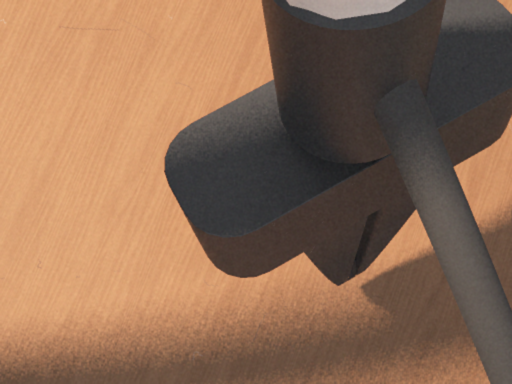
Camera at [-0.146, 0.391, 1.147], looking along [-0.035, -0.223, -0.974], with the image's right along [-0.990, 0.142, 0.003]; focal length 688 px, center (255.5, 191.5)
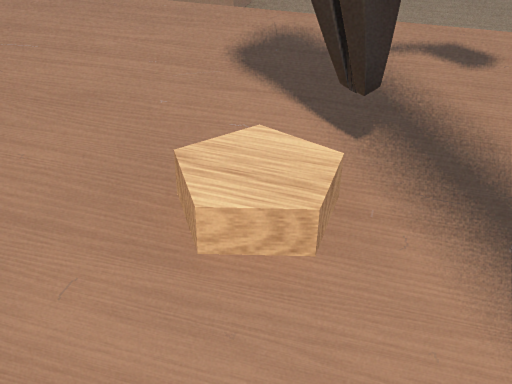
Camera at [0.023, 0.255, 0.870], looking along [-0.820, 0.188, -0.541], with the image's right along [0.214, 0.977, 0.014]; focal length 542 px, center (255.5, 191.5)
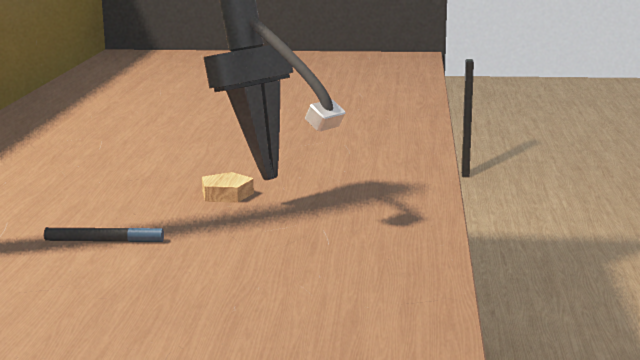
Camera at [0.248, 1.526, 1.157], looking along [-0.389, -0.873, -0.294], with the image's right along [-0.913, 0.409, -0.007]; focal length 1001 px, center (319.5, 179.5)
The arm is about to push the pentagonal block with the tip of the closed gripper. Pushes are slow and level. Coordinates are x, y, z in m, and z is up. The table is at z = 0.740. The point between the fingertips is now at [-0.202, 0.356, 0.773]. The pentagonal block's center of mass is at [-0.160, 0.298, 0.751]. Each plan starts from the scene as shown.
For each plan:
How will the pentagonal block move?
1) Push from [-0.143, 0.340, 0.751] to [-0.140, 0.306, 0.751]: It slides, and turns clockwise by about 30° (seen from above).
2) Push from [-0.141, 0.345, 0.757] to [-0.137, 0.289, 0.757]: It slides, and turns clockwise by about 40° (seen from above).
